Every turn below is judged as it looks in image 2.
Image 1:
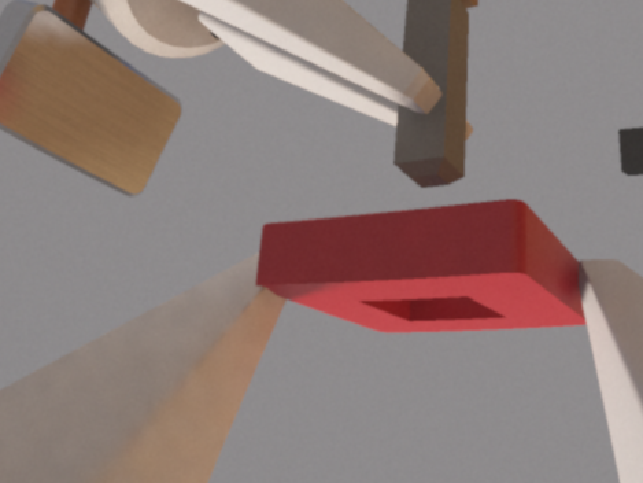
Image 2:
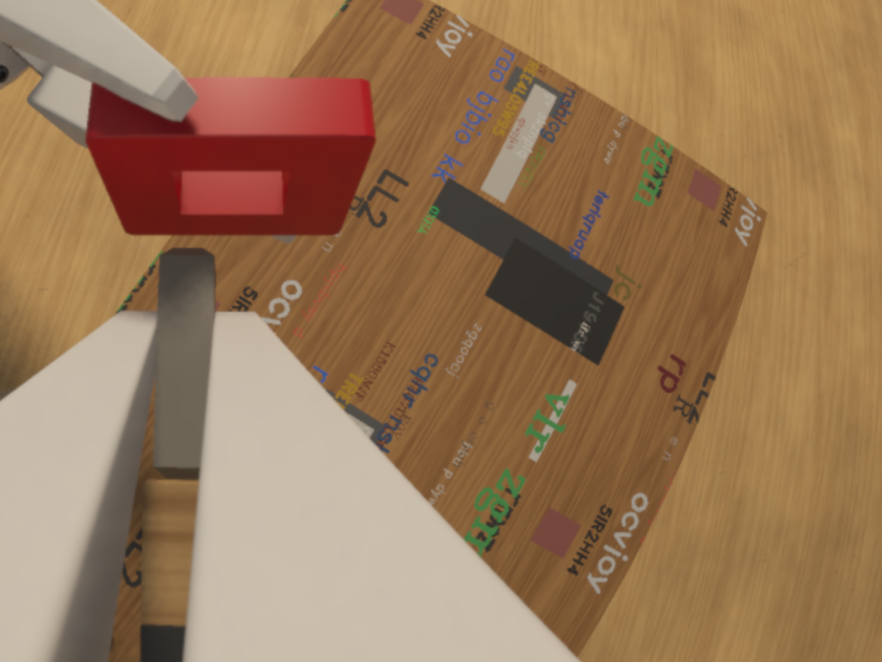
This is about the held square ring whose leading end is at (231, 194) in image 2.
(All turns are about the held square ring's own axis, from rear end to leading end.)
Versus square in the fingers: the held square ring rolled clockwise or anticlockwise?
clockwise

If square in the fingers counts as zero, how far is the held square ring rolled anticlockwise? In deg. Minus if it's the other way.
-20
